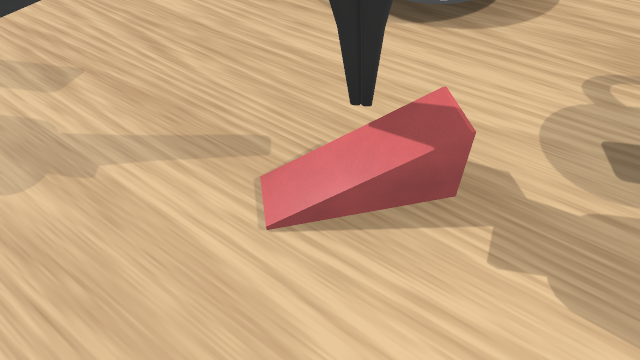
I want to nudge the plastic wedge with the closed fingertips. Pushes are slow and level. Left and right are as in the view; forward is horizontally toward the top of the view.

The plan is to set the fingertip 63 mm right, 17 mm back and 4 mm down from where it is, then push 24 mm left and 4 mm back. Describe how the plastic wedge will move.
It slides along with almost no turn.
